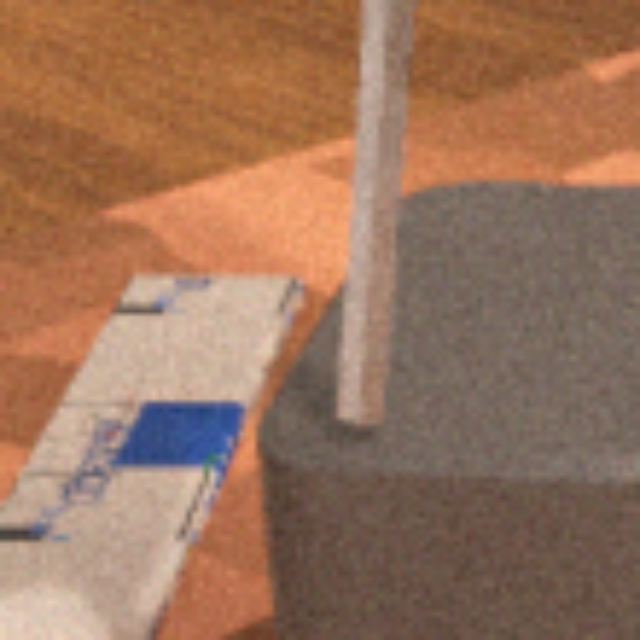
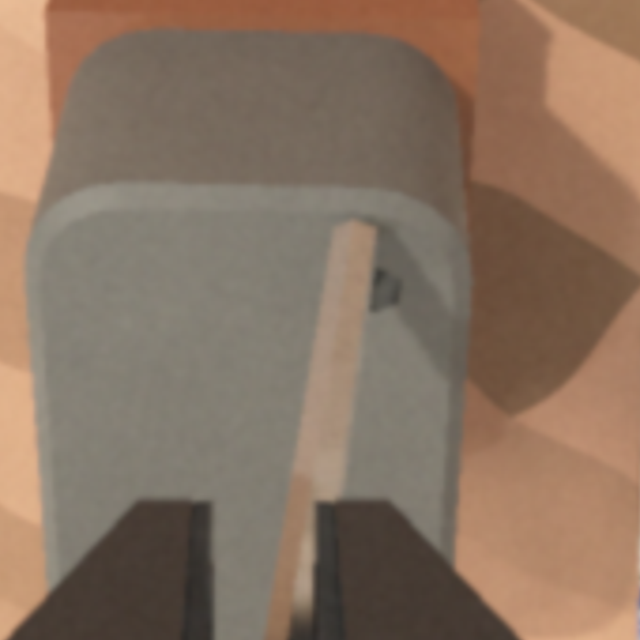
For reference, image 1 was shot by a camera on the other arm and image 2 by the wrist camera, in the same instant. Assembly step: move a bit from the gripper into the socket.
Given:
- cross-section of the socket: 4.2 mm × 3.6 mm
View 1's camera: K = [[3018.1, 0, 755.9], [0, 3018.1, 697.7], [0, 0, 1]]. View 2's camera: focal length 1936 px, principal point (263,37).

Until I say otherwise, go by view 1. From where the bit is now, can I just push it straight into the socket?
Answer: No. Swing the bit's tail end 8 degrees left and 8 degrees to the near side, pivoting on its tip. Twist it 6 degrees clockwise, as seen from its tail end. Move the bit 5.9 mm to the far side. Then guide it straight in.
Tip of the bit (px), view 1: (360,420)
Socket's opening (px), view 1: (359,405)
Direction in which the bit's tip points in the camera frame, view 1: [-0.11, 0.93, 0.34]
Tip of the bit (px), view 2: (356,235)
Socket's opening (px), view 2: (375,290)
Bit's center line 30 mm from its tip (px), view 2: (300,592)
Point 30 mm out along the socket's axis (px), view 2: (378,590)
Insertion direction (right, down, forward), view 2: [0.04, -0.47, 0.88]
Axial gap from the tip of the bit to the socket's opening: 1.5 mm
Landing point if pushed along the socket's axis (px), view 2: (356,223)
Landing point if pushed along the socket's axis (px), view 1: (362,441)
